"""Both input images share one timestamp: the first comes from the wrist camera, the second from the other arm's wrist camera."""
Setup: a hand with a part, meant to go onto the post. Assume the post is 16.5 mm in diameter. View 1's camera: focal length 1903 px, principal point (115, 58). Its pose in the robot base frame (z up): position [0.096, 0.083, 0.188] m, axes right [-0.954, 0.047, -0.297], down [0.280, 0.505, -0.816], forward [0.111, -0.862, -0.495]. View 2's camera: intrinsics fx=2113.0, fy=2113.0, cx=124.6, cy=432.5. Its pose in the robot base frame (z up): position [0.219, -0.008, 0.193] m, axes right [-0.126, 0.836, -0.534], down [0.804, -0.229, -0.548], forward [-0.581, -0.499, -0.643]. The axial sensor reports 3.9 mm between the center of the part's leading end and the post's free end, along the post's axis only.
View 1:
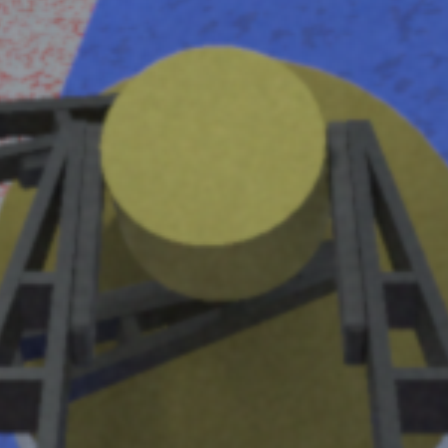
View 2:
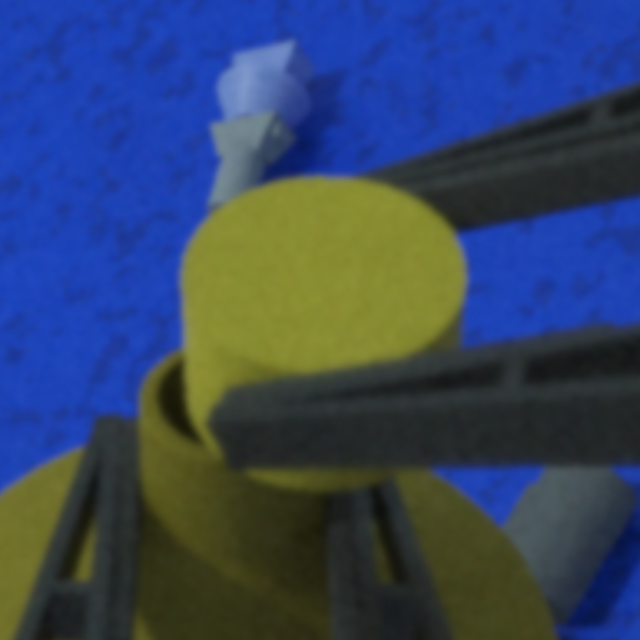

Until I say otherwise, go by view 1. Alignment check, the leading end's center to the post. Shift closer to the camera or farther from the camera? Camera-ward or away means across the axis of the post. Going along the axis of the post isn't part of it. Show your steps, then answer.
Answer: View 1: leading end at (224, 203), post at (236, 153)
View 2: leading end at (321, 390), post at (234, 396)
Let g be the gap along the axis, d the offset away from view 1's camera, and s the offset to the right in view 1
s ≈ -1.2 mm
In view 1 it looks -5.3 mm out along the axis: 0.46 g + 0.89 d + 0.01 s = -5.3
In view 2 it looks 0.5 mm out along the axis: 0.74 g + 0.21 d + 0.63 s = 0.5
Solving: g = 4.0 mm, d = -8.0 mm
Final answer: Farther
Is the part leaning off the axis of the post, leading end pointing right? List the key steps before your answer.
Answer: Leading end at (224, 203)
10 mm back along its center line: (215, 160)
If it were straight, that would be at (224, 159)
The difference has a component of 9.0 px left
At about 9.92 px/mm, that's 9.0 / 9.92 = 0.9 mm
Its rear end leans asin(0.9 / 10) = 5° that way, so its leading end points right
Final answer: Yes
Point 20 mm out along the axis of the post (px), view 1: (237, 61)
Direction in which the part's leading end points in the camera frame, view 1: [0.14, 0.50, 0.85]
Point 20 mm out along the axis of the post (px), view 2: (235, 209)
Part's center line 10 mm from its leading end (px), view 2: (322, 305)
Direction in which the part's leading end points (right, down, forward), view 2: [0.06, 0.67, 0.74]
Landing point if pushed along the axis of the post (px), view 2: (319, 425)
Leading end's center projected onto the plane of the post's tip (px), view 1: (224, 219)
